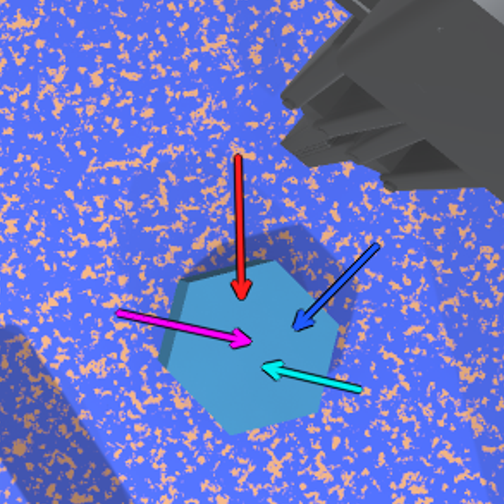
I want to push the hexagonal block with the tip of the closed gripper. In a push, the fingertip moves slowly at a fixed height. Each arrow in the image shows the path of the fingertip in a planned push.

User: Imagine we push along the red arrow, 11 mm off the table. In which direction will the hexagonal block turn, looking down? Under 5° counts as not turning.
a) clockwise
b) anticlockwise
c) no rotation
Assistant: c
